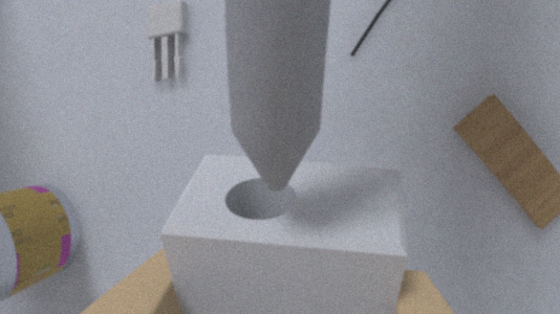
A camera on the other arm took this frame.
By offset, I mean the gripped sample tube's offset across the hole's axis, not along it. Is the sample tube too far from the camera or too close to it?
Too close to the camera, by 8 mm.

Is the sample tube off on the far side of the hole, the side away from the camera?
No

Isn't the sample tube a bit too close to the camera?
Yes

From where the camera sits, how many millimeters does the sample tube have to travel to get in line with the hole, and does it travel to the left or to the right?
3 mm, to the left

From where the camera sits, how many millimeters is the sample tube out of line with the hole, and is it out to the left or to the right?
3 mm, to the right

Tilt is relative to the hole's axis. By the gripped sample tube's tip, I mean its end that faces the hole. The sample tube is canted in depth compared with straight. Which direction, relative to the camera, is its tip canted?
Away from the camera

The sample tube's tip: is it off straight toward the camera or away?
Away, by 6.7°.

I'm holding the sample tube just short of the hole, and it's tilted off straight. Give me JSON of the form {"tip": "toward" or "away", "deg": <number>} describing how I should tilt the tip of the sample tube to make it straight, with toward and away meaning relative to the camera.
{"tip": "toward", "deg": 6.7}
